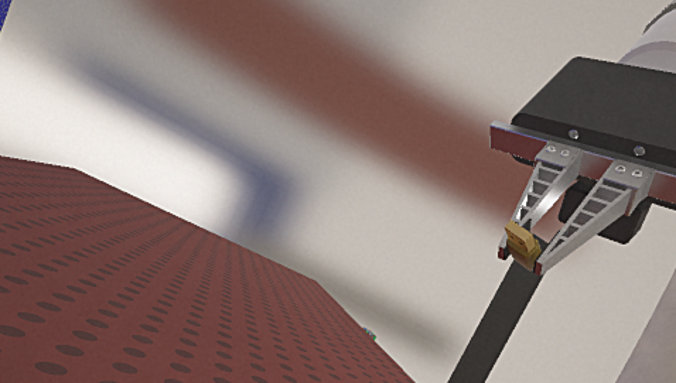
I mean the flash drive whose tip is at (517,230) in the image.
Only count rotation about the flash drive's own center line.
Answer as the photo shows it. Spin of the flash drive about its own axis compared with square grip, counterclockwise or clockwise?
clockwise
